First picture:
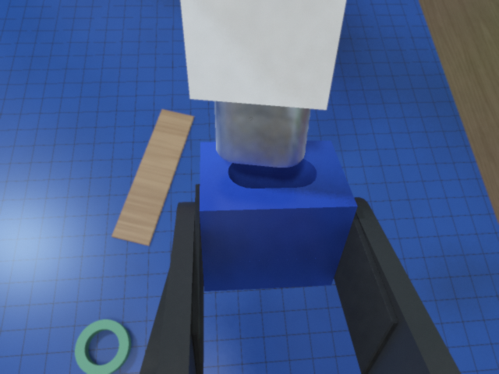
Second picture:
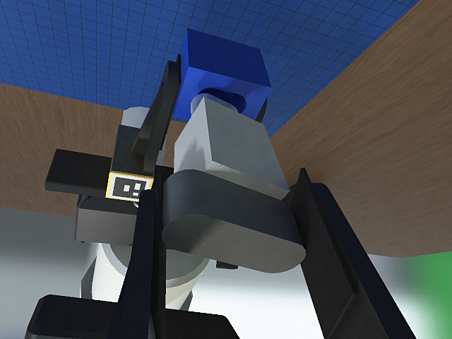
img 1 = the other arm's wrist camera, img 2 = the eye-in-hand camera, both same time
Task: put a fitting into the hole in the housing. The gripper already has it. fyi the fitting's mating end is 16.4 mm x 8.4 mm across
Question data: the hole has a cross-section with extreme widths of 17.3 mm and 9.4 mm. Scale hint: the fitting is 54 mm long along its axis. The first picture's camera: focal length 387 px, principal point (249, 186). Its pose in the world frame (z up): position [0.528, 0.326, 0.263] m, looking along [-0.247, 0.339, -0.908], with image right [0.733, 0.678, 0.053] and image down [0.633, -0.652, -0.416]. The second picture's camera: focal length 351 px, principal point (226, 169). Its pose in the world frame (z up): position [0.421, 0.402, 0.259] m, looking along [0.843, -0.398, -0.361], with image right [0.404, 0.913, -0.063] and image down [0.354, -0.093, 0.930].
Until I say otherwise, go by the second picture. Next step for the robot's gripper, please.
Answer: Tilt the fitting's back end 6° farther from the camera, pivoting on its tip. Turn it 13° counterclockwise, as seen from its back end. Shift the fitting 2.5 mm right and 1.1 mm farther from the camera. Then guide it straight in.
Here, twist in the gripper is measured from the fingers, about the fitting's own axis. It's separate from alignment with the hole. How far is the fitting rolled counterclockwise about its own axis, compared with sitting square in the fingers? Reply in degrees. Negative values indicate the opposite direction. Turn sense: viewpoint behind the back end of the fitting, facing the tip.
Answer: -28
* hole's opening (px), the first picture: (272, 171)
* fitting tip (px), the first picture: (260, 153)
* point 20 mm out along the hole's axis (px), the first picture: (283, 75)
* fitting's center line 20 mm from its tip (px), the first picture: (265, 43)
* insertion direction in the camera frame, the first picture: [-0.04, 0.74, 0.68]
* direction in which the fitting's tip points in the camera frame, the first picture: [-0.03, 0.80, 0.59]
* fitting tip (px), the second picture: (214, 109)
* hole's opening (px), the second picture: (221, 102)
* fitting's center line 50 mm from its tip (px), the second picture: (236, 231)
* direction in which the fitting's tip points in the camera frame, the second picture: [-0.12, -0.66, 0.74]
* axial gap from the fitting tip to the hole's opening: 4.4 mm
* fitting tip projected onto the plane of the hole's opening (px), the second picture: (213, 100)
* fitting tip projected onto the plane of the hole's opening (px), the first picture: (258, 172)
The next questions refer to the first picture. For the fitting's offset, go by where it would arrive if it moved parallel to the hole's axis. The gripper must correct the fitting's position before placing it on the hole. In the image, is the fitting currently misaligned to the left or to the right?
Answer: To the left
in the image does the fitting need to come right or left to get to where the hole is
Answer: right
